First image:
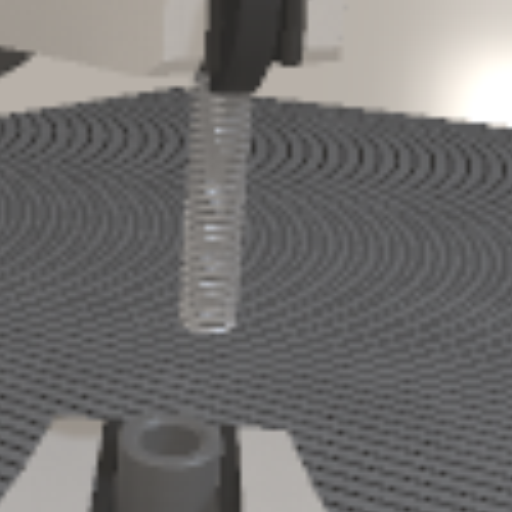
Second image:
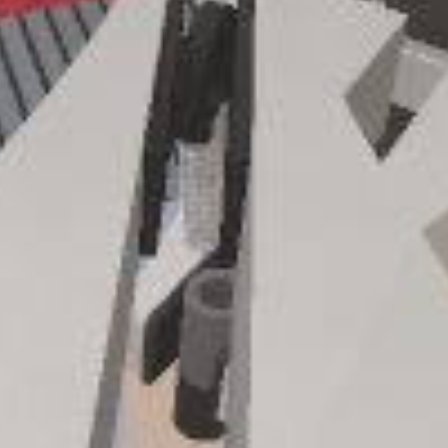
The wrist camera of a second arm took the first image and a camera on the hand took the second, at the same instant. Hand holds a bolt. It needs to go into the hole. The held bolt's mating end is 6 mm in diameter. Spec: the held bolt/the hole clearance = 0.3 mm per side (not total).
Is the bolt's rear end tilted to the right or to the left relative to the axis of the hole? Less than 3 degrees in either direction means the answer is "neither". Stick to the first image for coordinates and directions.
neither
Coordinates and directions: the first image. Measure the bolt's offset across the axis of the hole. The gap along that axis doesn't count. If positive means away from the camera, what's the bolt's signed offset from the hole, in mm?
+2.4 mm
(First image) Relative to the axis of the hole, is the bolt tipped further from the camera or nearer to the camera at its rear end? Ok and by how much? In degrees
Further, 5 degrees
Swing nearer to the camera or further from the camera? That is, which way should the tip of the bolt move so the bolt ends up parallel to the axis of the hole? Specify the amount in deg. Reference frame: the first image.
Further, 5 degrees
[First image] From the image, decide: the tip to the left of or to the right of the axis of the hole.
Right
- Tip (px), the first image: x=207, y=322
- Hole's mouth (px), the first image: x=170, y=436
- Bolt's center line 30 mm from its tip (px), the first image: x=226, y=23
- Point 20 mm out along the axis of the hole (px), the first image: x=180, y=258
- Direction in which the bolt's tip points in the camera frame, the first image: [-0.05, 0.96, 0.28]
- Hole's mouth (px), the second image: x=220, y=291
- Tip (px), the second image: x=201, y=238
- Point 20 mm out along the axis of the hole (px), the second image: x=231, y=201
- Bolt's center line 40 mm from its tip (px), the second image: x=207, y=29
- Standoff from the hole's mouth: 12.2 mm
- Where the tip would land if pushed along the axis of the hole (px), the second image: x=195, y=291
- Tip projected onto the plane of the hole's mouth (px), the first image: x=199, y=425
